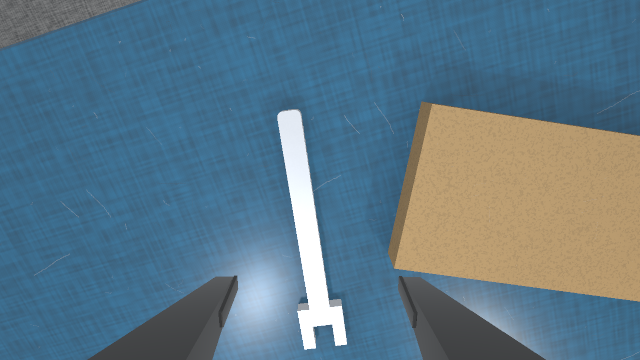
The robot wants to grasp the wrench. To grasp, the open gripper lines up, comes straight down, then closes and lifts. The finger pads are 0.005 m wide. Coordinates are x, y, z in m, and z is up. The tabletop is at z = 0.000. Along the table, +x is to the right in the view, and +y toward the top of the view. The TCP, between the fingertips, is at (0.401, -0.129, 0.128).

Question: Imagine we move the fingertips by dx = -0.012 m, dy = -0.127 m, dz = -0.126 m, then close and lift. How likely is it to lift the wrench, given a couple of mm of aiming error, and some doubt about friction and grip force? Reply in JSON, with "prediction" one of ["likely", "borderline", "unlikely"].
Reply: {"prediction": "unlikely"}
